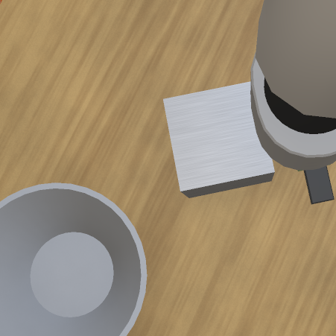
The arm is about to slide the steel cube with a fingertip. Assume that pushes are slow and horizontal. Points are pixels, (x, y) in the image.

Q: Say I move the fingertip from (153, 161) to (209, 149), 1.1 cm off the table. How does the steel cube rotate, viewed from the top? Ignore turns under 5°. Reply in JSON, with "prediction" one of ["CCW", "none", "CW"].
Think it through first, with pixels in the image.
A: In the image, it goes mostly right.
The center of mass is at (220, 142). Projected to the push's height, it's at (221, 146).
The push's line passes through the center of mass.
Pushing right, through the center of mass, slides it with almost no turn.
Answer: {"prediction": "none"}
